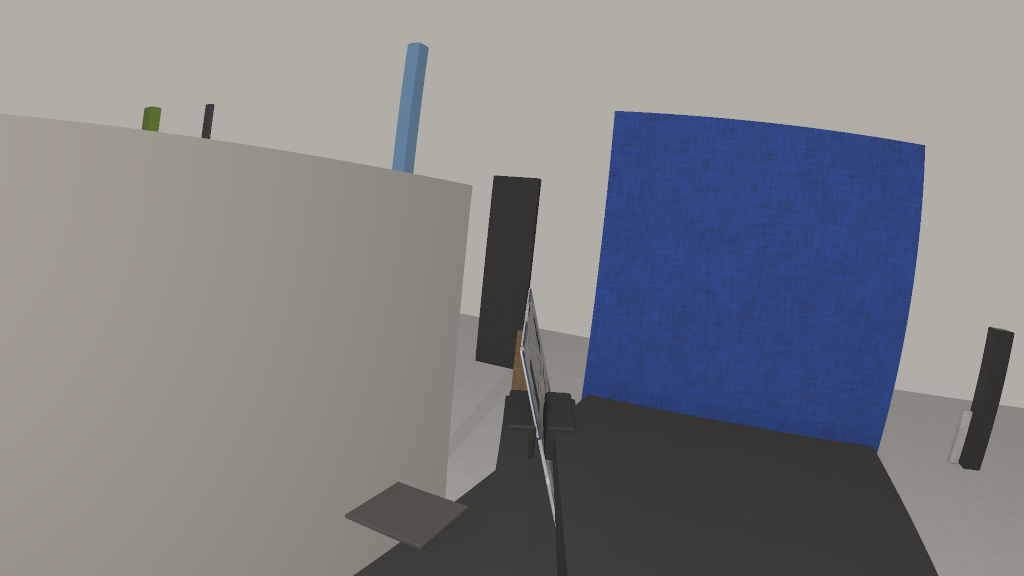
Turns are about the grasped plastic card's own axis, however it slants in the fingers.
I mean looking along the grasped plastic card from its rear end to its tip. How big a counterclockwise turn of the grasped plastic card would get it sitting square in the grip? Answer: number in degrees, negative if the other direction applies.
-15
